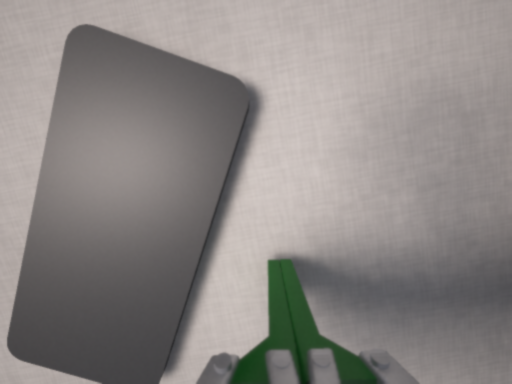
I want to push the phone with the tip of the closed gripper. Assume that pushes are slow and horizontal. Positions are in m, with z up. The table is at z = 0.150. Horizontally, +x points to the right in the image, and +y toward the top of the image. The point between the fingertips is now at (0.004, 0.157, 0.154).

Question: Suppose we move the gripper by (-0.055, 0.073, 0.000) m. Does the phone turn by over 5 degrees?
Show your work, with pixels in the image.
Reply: The push goes from (279, 276) to (161, 127).
In the image, it goes mostly up.
The center of mass is at (123, 229).
The push's line passes right of the center of mass.
Pushing up, right of the center of mass, turns it counterclockwise.
Answer: Yes.

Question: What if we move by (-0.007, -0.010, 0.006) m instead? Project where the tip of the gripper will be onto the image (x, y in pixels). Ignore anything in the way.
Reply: (266, 301)

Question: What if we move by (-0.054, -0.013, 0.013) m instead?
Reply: (163, 318)

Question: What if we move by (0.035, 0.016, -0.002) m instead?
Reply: (350, 244)

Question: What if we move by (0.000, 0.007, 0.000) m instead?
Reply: (279, 263)
